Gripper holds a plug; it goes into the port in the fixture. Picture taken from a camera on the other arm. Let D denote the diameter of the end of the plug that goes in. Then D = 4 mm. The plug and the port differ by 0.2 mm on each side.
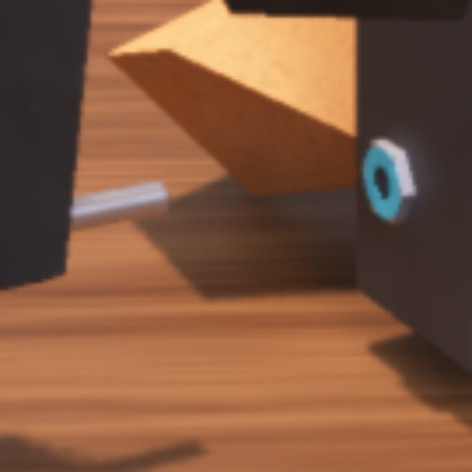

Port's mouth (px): [382, 182]
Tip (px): [165, 196]
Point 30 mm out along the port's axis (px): [162, 225]
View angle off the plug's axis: 69°
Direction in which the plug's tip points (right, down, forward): [0.86, -0.19, 0.46]
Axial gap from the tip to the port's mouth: 28.6 mm
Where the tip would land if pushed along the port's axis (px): [375, 156]
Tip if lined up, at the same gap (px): [172, 223]
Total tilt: 1°
